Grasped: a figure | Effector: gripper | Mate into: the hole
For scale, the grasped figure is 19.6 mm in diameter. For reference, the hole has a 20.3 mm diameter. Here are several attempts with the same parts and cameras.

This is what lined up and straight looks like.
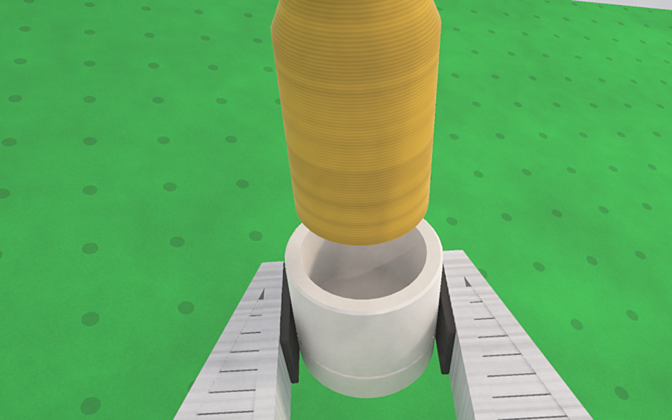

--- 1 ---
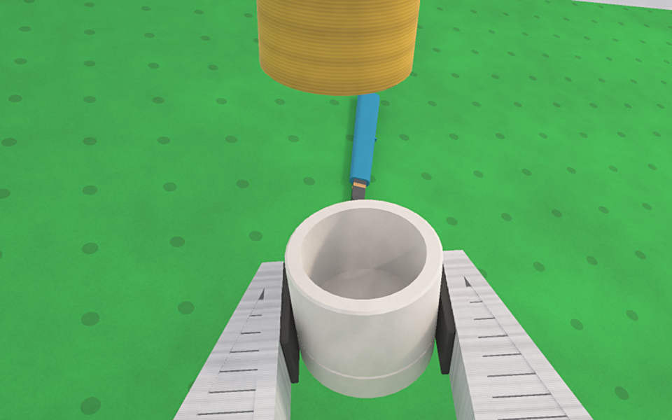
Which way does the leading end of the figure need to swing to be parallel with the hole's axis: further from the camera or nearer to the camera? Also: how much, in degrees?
Further, 5°
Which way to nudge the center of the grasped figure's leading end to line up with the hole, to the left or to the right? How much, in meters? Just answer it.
Right, 0.003 m
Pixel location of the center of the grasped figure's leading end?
(336, 64)

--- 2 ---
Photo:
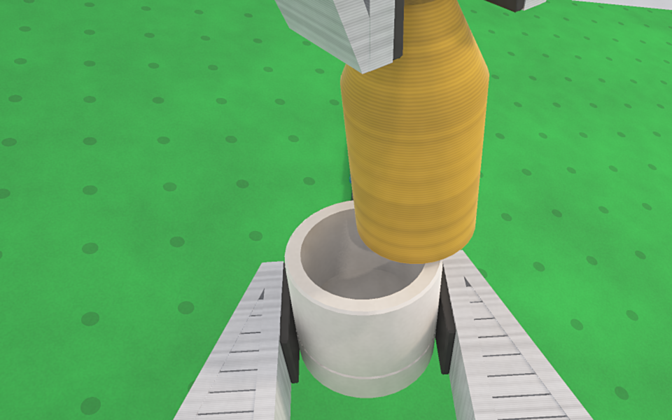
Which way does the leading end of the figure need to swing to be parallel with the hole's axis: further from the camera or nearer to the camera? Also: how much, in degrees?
Nearer, 2°
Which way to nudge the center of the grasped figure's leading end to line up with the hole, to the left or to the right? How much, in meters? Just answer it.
Left, 0.008 m
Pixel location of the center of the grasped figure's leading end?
(415, 221)

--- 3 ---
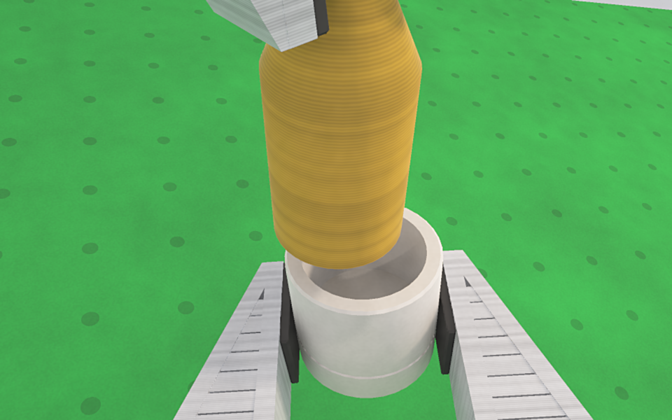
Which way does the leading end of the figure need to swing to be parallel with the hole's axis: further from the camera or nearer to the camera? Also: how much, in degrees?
Nearer, 2°
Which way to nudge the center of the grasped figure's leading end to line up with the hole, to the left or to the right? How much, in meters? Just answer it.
Right, 0.004 m
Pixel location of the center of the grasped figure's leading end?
(337, 222)

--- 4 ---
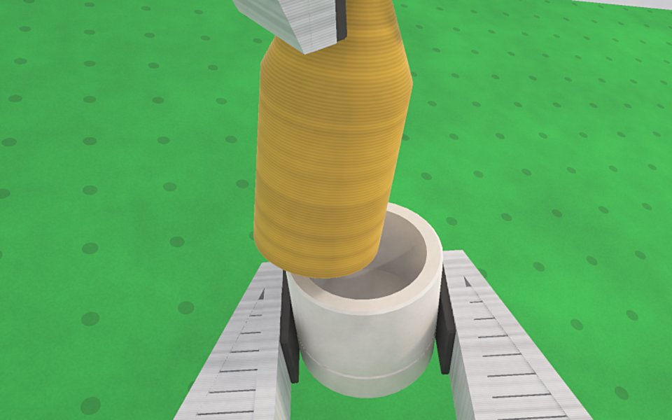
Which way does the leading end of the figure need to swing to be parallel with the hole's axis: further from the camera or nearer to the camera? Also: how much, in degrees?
Further, 6°
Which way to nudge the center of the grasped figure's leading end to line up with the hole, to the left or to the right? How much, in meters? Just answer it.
Right, 0.007 m
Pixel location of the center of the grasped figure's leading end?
(316, 237)

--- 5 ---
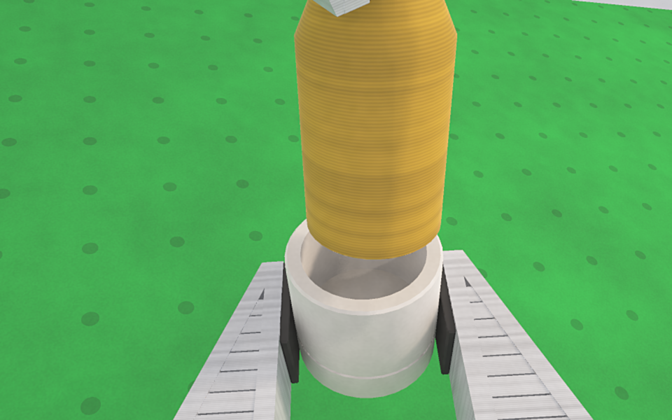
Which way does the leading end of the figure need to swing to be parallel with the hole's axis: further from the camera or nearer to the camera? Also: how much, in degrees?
Further, 9°
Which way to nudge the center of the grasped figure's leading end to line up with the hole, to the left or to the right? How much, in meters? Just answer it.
Left, 0.002 m
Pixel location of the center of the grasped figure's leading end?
(373, 220)

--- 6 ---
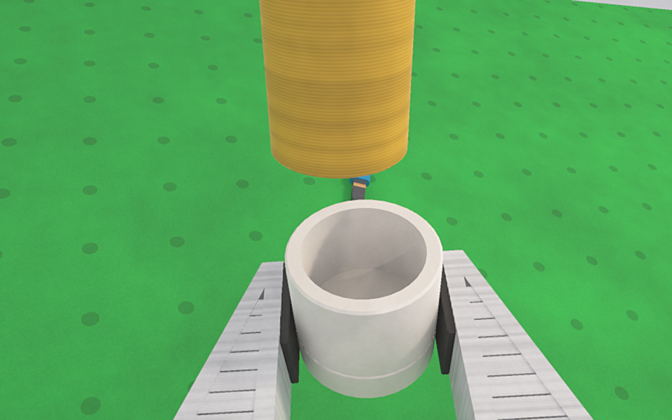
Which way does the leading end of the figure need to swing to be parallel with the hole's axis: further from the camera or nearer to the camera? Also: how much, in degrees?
Further, 11°
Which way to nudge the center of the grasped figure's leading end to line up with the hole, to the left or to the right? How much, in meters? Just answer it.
Right, 0.003 m
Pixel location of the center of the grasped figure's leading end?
(339, 149)

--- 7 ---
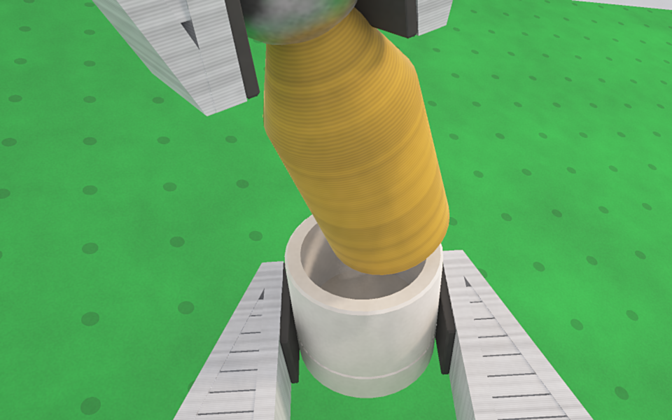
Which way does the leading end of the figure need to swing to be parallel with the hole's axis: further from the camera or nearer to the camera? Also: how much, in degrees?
Nearer, 12°
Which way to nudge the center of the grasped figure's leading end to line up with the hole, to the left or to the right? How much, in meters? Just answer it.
Left, 0.004 m
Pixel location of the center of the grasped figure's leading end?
(387, 222)
